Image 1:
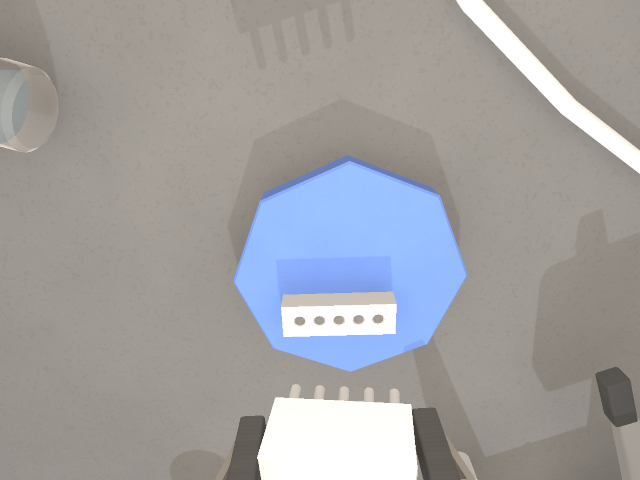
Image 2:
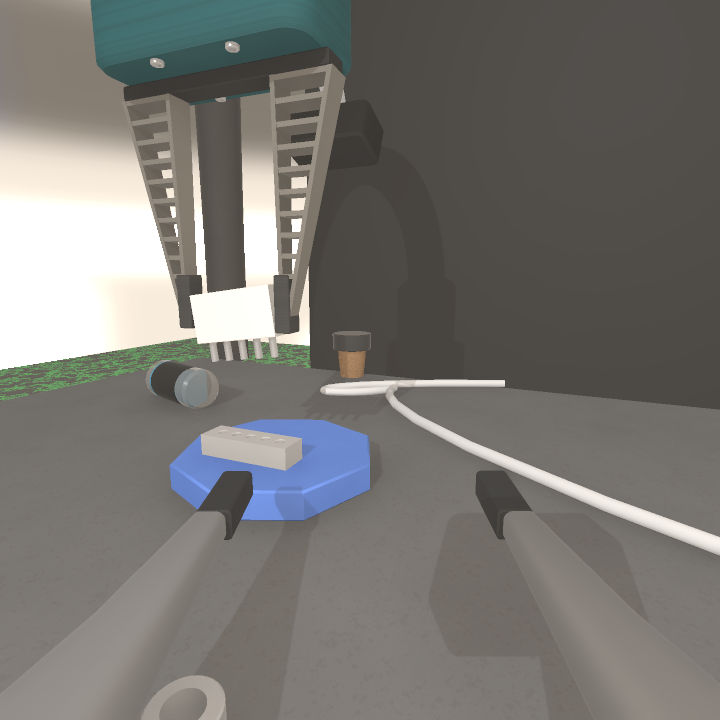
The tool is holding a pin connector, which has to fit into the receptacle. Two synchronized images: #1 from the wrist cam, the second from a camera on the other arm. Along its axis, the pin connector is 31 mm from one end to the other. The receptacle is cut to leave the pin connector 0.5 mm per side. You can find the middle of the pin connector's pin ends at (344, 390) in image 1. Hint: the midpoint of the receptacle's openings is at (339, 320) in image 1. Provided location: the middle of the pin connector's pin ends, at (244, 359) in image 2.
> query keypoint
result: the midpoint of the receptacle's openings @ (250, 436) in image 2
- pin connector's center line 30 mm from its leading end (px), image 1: (336, 473)
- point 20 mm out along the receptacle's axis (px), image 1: (341, 351)
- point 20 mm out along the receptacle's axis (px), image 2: (248, 394)
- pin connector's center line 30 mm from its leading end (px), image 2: (233, 291)
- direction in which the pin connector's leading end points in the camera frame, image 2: [0.12, 0.98, 0.14]
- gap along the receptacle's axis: 36.9 mm
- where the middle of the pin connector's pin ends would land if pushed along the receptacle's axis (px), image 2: (248, 437)
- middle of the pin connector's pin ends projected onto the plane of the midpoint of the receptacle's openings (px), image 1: (339, 325)

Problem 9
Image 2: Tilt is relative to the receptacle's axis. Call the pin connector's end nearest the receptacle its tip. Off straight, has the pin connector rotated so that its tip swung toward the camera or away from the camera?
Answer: Toward the camera

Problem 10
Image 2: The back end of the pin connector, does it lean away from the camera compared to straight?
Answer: Yes

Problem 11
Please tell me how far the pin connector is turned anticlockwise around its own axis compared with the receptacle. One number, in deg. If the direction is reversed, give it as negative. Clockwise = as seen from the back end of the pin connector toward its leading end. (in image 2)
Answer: 1.5

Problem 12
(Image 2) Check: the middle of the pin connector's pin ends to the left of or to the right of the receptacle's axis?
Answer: left

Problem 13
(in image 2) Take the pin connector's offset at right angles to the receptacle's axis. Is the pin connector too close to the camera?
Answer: Yes.

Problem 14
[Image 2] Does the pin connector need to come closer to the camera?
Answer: No.
